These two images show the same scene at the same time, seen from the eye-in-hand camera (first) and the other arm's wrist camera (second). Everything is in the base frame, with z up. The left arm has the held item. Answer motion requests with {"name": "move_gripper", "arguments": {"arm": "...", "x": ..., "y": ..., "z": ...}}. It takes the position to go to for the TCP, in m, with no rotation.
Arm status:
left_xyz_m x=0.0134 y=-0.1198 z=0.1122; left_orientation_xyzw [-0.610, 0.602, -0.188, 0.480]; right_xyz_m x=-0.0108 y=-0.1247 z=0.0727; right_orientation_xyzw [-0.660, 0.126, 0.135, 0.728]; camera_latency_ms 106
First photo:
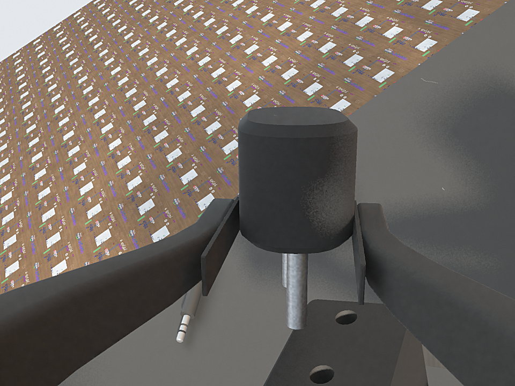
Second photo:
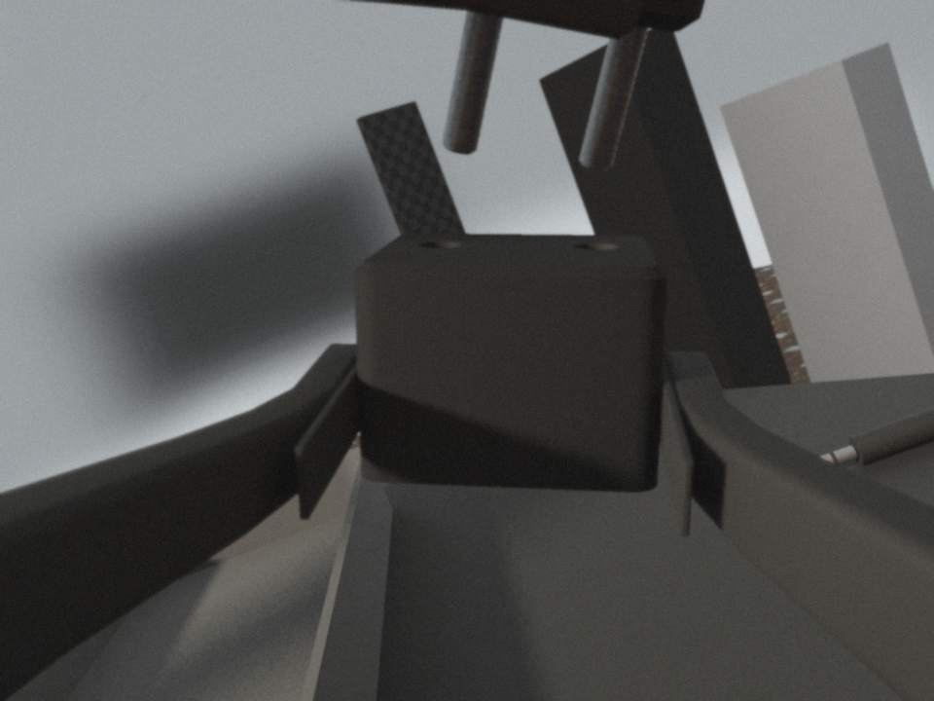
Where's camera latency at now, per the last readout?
106 ms
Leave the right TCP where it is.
{"name": "move_gripper", "arguments": {"arm": "right", "x": -0.0108, "y": -0.1247, "z": 0.0727}}
